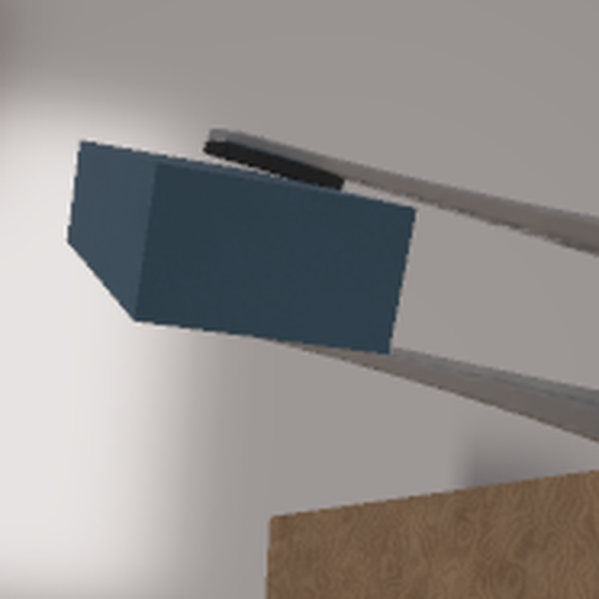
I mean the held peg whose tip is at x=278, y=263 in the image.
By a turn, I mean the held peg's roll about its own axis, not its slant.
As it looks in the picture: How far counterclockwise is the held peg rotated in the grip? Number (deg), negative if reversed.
6
